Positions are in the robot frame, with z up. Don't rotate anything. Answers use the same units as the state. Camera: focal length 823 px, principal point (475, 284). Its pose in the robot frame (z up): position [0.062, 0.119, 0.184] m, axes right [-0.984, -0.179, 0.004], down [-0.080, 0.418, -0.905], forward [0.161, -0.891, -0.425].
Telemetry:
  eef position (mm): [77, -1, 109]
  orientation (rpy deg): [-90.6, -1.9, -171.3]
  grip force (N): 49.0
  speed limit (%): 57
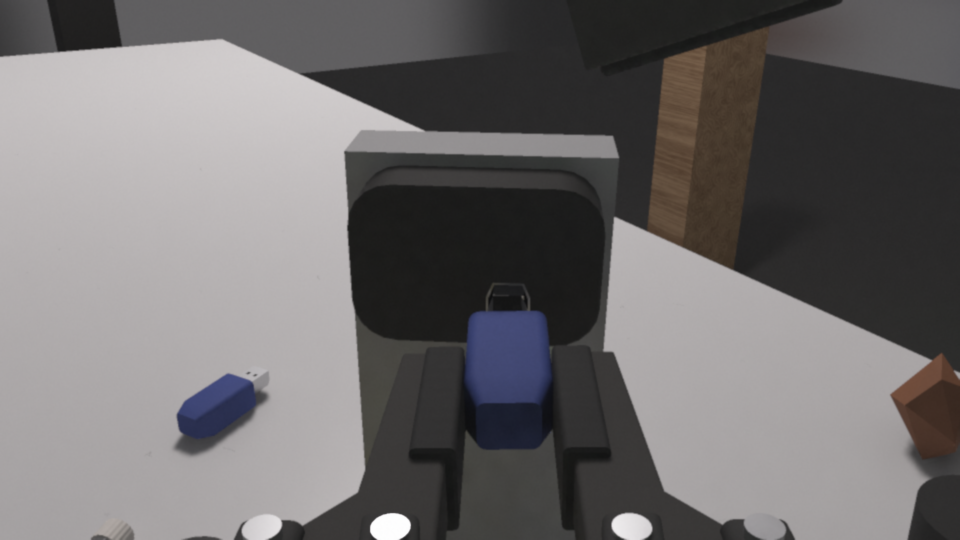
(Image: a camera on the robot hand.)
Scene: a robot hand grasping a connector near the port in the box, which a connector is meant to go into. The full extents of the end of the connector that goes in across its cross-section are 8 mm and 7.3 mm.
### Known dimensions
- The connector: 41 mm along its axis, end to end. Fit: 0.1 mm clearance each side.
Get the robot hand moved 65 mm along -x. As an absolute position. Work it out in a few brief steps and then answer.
Now at [77, -1, 109]
Move by [-65, 0, 0]
x: 77 - 65 = 12
y: -1 + 0 = -1
z: 109 + 0 = 109
Answer: [12, -1, 109]

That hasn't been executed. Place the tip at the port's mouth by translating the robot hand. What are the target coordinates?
[78, -5, 109]
